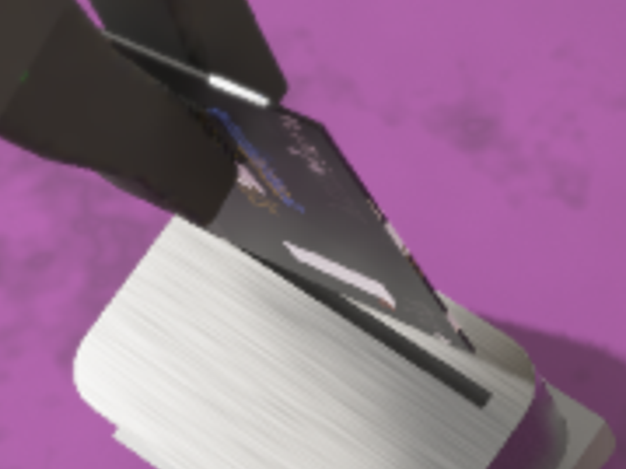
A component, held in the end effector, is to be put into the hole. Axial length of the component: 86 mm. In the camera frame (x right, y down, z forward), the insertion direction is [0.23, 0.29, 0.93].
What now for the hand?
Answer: Twist the component 7 degrees clockwise, as seen from its tail end. Then push it straight in.

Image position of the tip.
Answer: (328, 285)

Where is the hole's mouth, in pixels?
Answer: (351, 312)

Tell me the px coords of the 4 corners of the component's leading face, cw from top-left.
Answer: (199, 223), (468, 347), (465, 352), (196, 227)

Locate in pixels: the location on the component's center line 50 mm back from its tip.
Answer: (228, 162)

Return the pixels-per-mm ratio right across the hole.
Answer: 5.9

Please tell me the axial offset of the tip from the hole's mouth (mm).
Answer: 13 mm

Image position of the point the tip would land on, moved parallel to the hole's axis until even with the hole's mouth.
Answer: (349, 310)
